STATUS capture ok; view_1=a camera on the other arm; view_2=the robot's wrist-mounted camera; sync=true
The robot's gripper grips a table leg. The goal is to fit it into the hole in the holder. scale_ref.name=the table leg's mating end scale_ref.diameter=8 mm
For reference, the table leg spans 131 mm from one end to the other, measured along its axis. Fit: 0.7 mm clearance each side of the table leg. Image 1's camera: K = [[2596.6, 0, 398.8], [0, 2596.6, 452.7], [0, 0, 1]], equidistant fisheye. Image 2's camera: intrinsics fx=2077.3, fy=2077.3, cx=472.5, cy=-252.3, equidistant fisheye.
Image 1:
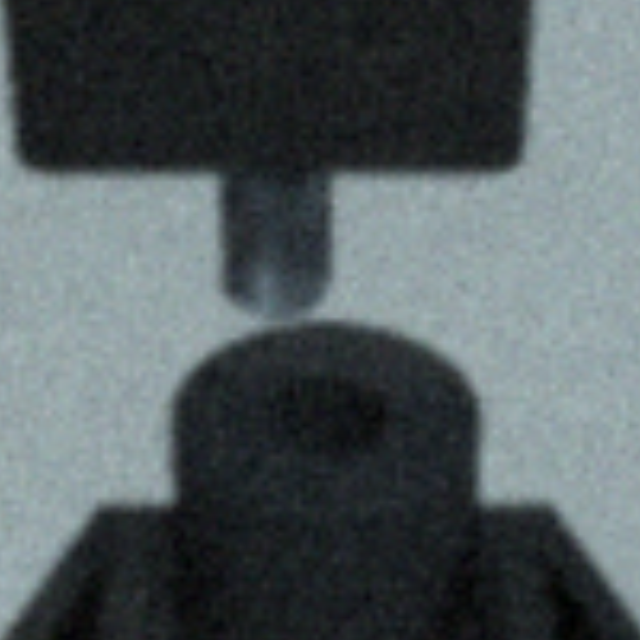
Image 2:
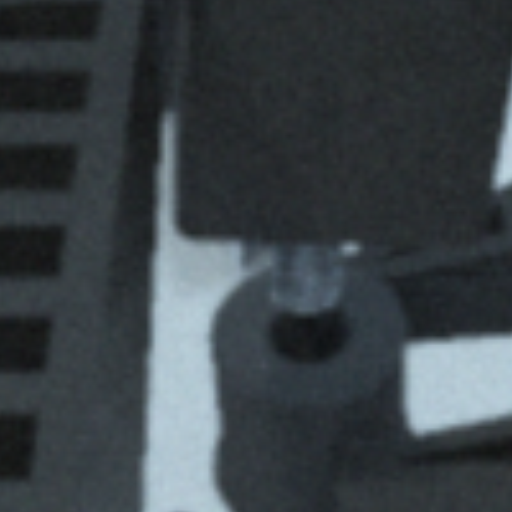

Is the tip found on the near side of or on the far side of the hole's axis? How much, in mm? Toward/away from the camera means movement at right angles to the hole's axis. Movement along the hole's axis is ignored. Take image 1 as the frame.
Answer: 0 mm
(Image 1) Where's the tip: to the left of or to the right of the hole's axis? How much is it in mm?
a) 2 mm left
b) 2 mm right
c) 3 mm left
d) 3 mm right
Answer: c
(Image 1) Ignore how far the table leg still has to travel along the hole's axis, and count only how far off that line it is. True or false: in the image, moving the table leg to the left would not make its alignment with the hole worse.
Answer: False
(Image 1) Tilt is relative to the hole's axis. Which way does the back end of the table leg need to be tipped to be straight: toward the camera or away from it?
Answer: The back end needs to be tipped away from the camera.
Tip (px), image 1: (276, 284)
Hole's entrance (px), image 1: (325, 411)
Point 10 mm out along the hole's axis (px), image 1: (325, 301)
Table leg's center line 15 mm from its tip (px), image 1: (274, 119)
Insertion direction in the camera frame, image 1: [-0.02, 0.77, 0.64]
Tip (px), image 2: (304, 287)
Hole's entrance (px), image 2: (307, 330)
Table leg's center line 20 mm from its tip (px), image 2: (319, 160)
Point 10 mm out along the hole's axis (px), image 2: (304, 273)
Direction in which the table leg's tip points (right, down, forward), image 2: [-0.13, 0.84, 0.53]
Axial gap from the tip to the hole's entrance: 11 mm
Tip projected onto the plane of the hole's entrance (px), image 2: (308, 353)
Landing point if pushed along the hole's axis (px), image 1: (278, 410)
